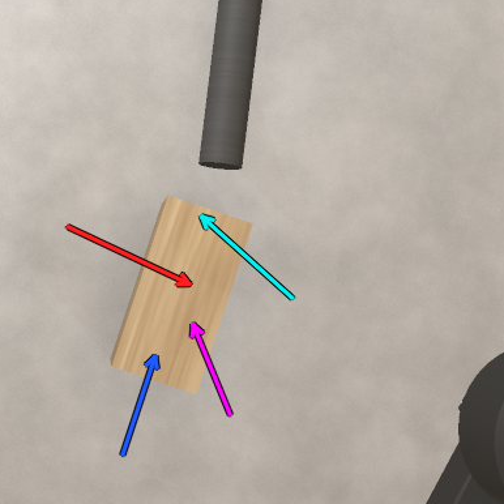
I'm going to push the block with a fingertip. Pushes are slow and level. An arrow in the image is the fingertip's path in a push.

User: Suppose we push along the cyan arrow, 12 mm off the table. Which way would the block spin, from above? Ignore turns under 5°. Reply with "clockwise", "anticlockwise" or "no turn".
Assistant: anticlockwise
